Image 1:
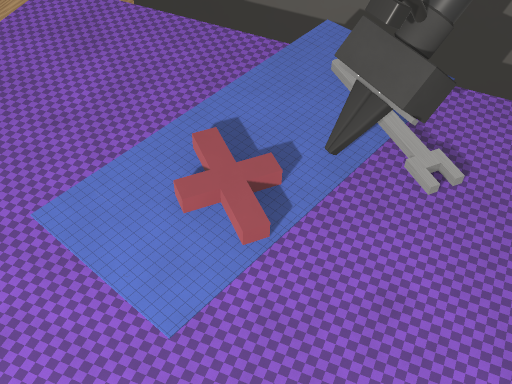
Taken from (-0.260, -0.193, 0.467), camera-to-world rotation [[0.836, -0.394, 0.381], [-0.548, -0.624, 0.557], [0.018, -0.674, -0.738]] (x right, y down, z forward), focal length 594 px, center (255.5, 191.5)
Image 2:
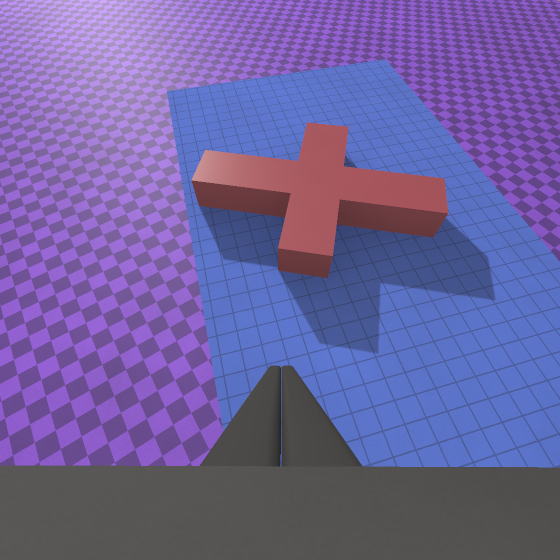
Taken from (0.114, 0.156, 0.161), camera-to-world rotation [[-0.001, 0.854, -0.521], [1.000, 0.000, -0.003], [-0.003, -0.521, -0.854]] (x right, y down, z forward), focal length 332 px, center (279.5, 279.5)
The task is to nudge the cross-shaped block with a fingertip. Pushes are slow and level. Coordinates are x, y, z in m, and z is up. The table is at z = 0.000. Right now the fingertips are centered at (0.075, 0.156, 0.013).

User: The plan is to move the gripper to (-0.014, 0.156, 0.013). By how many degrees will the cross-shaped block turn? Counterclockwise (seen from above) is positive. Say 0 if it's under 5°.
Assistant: -10

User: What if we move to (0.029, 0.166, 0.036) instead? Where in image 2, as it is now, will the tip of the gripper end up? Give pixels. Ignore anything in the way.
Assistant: (303, 263)

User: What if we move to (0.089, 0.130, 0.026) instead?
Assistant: (214, 404)
